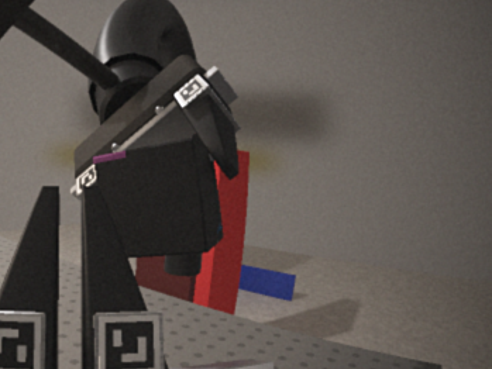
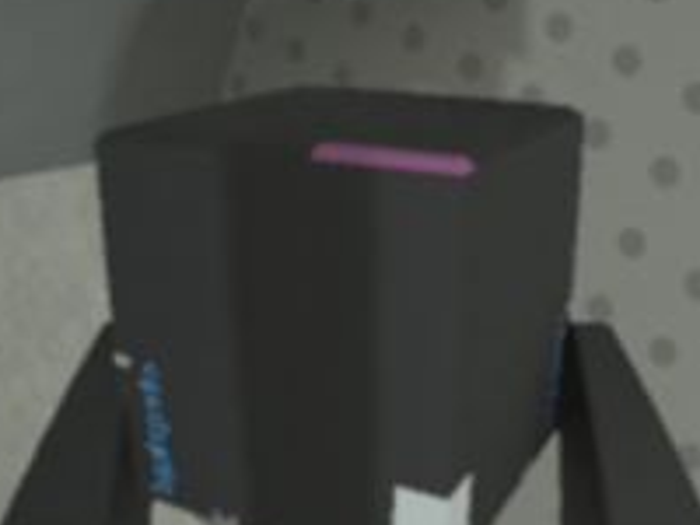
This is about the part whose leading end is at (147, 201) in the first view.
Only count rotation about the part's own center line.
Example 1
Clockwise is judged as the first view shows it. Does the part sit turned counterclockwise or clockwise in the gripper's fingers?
clockwise

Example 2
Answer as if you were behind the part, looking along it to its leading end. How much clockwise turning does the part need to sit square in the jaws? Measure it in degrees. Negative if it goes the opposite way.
28

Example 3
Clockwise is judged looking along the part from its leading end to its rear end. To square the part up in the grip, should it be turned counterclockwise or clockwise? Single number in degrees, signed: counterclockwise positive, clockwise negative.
28
